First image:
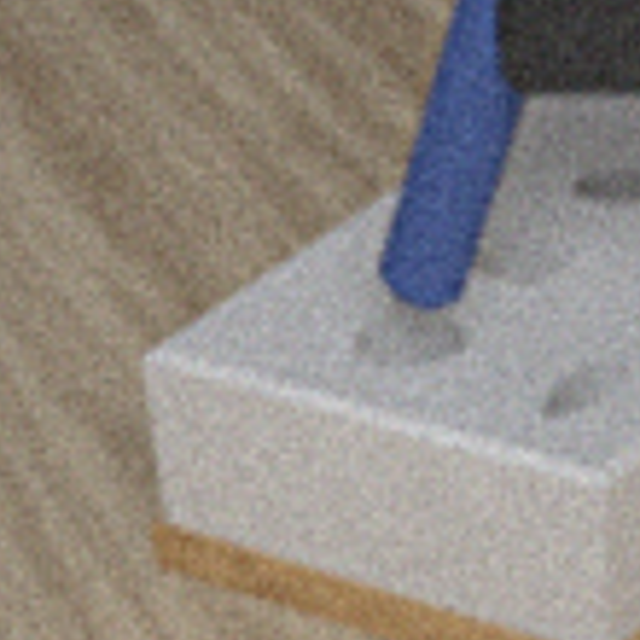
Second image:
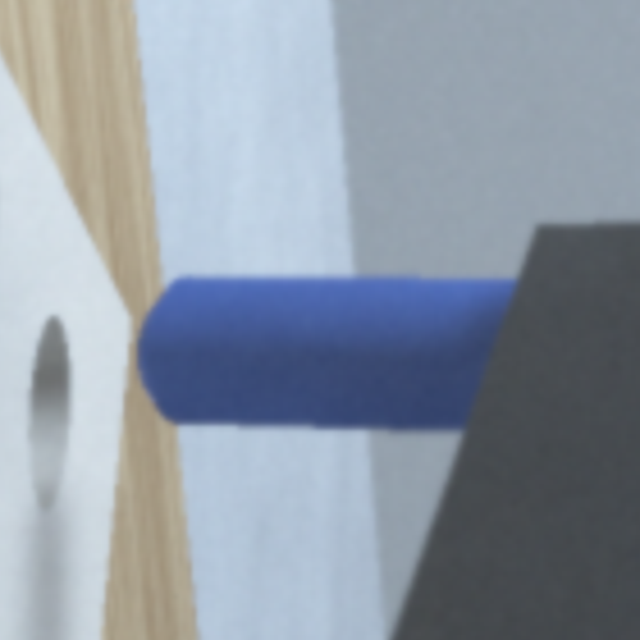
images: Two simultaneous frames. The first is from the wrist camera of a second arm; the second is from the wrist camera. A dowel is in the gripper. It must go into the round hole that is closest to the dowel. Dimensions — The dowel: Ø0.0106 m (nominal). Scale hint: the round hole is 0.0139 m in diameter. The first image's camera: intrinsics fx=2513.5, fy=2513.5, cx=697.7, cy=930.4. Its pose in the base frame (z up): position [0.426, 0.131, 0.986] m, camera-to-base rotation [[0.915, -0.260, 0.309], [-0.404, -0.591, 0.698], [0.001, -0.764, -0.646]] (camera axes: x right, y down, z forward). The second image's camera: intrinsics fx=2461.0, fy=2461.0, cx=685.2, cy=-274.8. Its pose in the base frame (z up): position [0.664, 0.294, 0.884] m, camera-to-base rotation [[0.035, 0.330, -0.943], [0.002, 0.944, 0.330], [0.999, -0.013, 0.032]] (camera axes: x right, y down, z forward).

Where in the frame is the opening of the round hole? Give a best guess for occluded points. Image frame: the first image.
(410, 340)

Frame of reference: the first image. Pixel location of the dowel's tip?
(416, 294)

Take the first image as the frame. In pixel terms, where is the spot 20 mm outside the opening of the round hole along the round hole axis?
(398, 184)

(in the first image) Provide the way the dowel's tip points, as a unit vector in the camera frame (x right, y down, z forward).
[-0.34, 0.71, 0.62]

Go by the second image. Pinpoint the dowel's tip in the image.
(160, 349)

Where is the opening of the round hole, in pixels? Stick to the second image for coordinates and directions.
(50, 411)

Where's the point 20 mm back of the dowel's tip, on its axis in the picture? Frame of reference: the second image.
(410, 354)

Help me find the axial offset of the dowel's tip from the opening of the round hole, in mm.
8 mm

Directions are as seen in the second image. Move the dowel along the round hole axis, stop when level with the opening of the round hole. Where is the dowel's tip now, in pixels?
(45, 351)

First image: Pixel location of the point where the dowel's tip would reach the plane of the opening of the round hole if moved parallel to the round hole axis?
(421, 358)

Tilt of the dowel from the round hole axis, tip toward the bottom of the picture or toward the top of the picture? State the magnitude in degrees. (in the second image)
up, 2°

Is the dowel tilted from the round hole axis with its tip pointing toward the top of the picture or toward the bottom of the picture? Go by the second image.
up

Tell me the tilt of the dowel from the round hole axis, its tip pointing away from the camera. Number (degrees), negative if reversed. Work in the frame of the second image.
20

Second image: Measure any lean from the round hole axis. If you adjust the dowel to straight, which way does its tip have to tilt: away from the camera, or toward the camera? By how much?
Toward the camera, 20 degrees

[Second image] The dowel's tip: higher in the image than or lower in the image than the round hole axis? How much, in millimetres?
higher, 4 mm

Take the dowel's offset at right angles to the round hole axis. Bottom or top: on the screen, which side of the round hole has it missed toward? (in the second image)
top

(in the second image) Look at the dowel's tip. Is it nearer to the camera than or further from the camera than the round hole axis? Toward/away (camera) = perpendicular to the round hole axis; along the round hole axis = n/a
nearer
